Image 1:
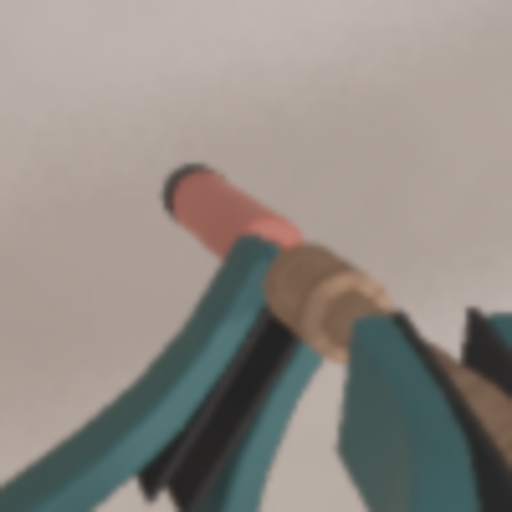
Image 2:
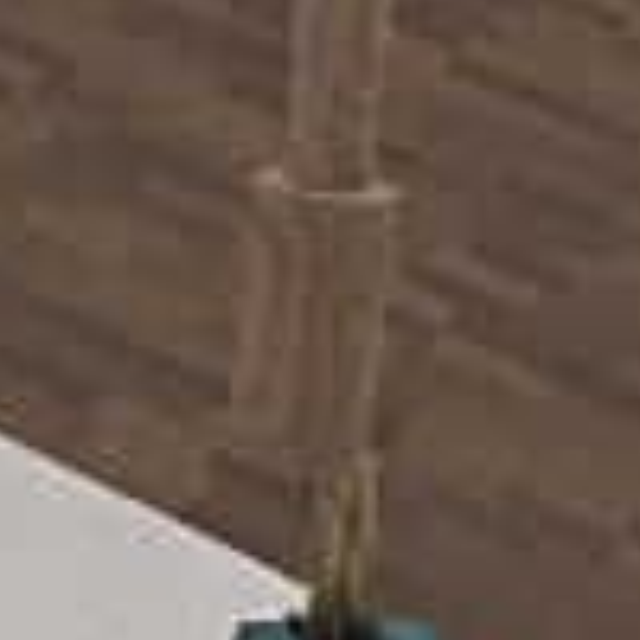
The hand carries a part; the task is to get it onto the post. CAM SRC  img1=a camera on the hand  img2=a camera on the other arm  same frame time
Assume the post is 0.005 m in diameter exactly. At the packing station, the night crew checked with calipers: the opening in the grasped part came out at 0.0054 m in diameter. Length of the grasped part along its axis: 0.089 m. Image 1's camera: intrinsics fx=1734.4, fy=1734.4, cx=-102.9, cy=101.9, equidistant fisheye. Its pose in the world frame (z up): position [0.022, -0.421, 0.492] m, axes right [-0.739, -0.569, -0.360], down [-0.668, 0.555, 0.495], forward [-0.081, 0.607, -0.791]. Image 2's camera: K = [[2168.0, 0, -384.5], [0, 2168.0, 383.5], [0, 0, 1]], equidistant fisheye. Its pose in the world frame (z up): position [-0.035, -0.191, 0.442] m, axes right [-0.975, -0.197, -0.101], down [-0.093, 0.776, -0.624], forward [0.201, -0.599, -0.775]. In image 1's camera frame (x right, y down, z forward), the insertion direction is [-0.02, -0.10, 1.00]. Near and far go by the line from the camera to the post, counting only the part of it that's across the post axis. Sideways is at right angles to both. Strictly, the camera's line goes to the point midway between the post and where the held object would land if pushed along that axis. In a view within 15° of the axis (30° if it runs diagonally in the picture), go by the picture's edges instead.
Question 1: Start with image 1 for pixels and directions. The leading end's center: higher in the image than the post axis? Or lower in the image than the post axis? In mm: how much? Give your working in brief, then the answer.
Leading end at [304, 283], post at [335, 304]
Gap along the axis ≈ 0.1 mm
Pushed straight on, it lands at [304, 283]
Its miss has a component of 21.8 px up in the image
Scale that way ≈ 7.17 px/mm
Offset = 21.8 / 7.17 = 3.0 mm
Answer: higher, 3.0 mm
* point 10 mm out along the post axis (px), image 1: [355, 320]
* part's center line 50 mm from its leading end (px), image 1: [419, 373]
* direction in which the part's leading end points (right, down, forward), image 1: [-0.02, -0.10, 1.00]
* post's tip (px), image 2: [357, 459]
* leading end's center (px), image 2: [294, 454]
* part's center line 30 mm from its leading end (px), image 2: [335, 88]
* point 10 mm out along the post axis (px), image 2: [372, 341]
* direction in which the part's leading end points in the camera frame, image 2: [-0.03, 0.95, 0.30]
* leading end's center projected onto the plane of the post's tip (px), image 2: [293, 456]
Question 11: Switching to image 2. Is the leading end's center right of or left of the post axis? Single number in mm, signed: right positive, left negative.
-5.2
